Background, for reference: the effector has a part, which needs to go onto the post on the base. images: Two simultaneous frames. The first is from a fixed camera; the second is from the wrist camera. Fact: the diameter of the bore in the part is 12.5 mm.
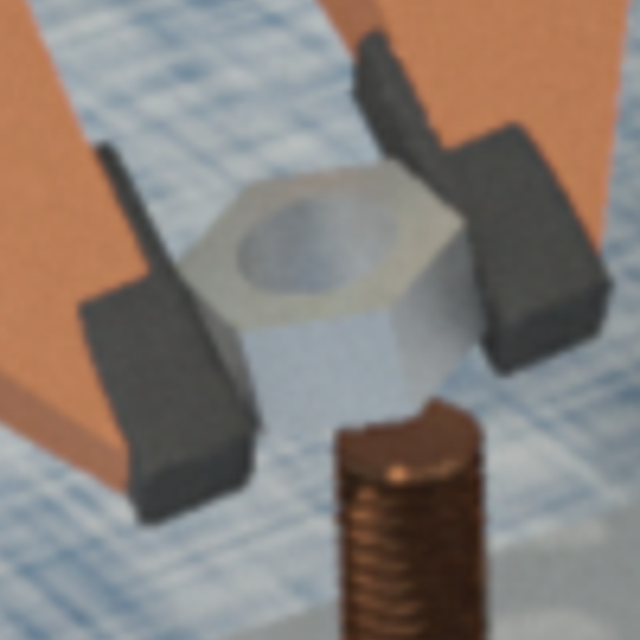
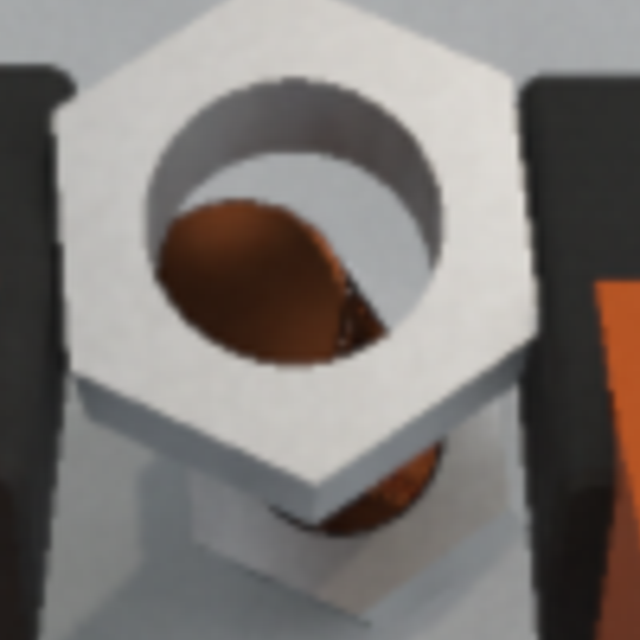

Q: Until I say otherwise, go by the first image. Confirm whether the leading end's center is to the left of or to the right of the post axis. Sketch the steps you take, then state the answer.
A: Leading end at (345, 352), post at (408, 432)
Gap along the axis ≈ 7.9 mm
Pushed straight on, it lands at (348, 441)
Its miss has a component of 60.1 px left
Scale that way ≈ 13.18 px/mm
Offset = 60.1 / 13.18 = 4.6 mm
=> Left

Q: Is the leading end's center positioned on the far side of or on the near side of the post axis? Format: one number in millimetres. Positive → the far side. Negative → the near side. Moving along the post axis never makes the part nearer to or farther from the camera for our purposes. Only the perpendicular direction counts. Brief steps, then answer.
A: The first image: leading end at (345, 352), post at (408, 432)
The second image: leading end at (292, 284), post at (229, 311)
Let g be the gap along the axis, d the offset away from the first image's camera, and s the offset to the right in the first image
s ≈ -4.6 mm
In the first image it looks 6.2 mm out along the axis: 0.85 g + 0.53 d = 6.2
In the second image it looks 2.9 mm across the axis (right is positive): -0.9 d - 0.45 s = 2.9
Solving: g = 7.9 mm, d = -0.9 mm
=> -0.9

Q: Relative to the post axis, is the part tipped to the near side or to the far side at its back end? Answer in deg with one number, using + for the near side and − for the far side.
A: 5

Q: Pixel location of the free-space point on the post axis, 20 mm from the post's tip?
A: (400, 204)

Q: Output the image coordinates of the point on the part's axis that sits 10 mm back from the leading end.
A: (318, 246)

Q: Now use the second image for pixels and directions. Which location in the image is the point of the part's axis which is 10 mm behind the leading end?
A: (293, 221)

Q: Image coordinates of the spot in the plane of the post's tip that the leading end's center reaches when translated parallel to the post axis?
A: (323, 323)
